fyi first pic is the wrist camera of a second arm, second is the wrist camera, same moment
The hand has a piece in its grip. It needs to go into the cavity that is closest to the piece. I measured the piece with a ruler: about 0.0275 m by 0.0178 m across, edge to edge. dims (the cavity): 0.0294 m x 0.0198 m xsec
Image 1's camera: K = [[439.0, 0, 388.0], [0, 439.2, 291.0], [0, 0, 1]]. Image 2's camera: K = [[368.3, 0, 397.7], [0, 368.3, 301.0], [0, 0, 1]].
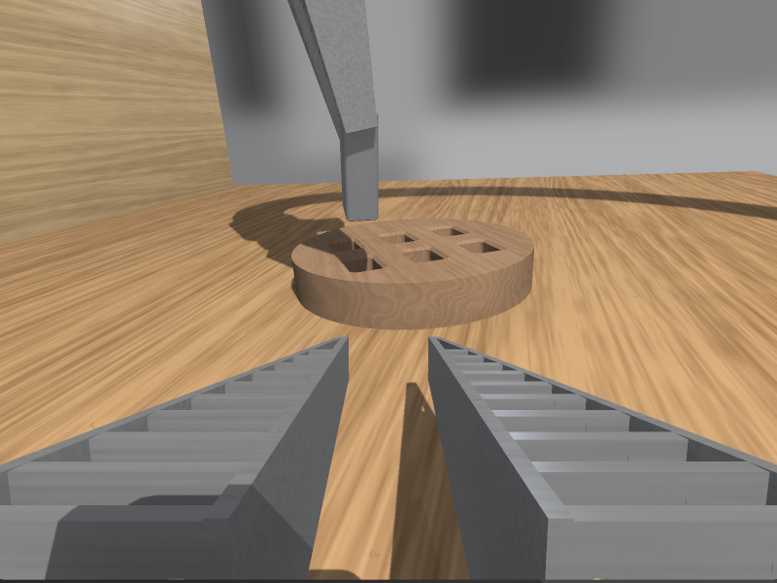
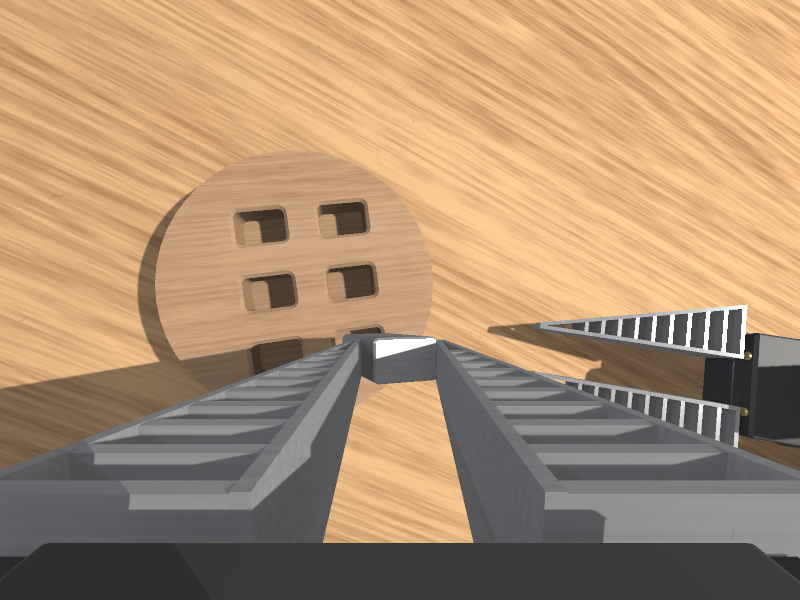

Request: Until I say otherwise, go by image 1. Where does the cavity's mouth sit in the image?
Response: [362, 262]
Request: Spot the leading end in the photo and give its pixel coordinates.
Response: [359, 212]
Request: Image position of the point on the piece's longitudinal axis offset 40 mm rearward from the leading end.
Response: [358, 141]
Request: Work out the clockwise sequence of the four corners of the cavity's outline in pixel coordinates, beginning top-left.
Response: [341, 258], [371, 254], [385, 267], [352, 272]
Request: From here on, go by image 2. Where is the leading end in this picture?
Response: [367, 350]
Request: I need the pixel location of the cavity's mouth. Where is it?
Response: [359, 345]
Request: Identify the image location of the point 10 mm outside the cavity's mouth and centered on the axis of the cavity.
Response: [360, 347]
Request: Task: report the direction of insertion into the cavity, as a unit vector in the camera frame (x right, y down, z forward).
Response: [-0.16, 0.02, 0.99]
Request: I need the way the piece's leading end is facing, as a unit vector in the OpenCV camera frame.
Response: [-0.36, 0.06, 0.93]
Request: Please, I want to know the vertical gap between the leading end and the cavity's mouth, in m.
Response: 0.0314 m
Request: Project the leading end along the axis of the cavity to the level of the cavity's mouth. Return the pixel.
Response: [363, 344]
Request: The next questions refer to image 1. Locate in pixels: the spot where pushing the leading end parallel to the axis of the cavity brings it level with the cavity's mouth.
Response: [363, 263]
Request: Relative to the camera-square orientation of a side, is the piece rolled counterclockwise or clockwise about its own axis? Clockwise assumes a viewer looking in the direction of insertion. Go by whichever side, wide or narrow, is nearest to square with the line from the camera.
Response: counterclockwise
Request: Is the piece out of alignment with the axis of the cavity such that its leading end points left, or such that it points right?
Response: left
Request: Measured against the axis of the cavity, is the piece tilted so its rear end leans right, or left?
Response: right
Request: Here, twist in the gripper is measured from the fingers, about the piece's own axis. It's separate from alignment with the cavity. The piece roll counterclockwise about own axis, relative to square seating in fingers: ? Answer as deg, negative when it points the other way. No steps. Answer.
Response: 0.8
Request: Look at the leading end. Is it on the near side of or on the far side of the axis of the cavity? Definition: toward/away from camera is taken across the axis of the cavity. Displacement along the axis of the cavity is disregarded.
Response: near side
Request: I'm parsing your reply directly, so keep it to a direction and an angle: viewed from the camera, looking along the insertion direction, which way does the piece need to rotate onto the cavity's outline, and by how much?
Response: counterclockwise 7.6°
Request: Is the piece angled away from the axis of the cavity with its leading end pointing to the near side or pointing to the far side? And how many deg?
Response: far side, 11.3°
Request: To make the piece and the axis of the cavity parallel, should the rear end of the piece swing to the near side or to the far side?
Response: far side
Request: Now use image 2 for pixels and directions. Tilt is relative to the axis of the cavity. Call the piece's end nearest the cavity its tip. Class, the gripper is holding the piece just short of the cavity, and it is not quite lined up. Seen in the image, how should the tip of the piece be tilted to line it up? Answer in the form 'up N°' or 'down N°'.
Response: up 2.2°
